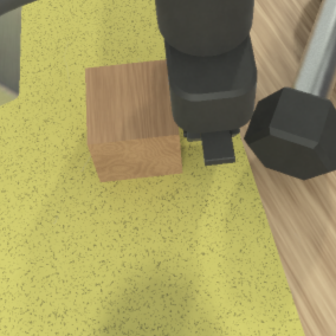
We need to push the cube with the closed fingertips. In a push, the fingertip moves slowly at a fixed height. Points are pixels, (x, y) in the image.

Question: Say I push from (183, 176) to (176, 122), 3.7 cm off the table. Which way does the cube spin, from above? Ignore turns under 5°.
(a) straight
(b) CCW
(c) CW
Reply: b
